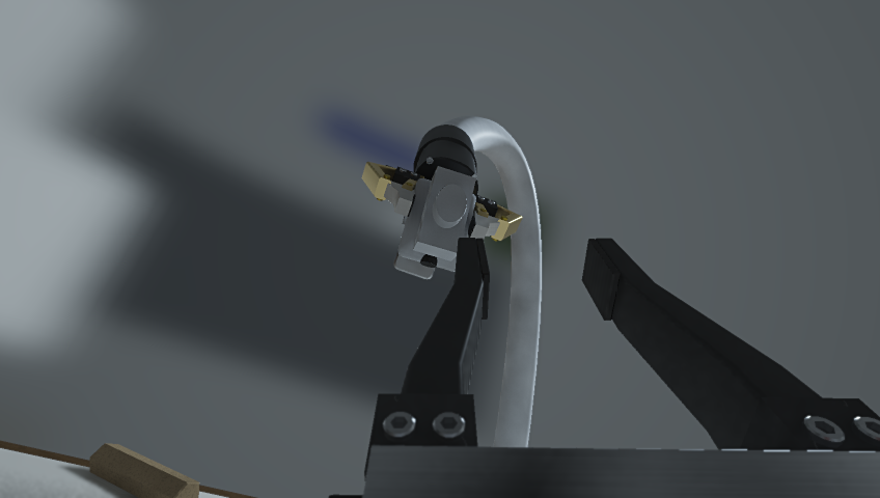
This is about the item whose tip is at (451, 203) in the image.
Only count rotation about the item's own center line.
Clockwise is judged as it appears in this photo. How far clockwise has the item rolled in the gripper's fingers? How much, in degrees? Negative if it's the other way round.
-3
